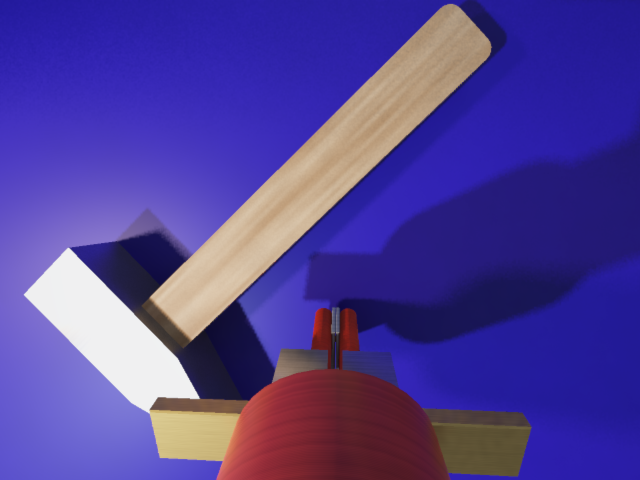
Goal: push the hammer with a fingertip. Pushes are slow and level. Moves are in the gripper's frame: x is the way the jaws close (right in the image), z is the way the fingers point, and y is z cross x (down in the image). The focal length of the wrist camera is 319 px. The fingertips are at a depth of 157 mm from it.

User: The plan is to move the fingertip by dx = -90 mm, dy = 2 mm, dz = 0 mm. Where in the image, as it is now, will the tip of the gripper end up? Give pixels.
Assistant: (157, 324)

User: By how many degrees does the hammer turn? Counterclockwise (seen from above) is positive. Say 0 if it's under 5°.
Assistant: 0

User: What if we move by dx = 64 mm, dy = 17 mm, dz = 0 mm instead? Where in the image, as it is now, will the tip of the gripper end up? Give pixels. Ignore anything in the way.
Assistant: (464, 359)
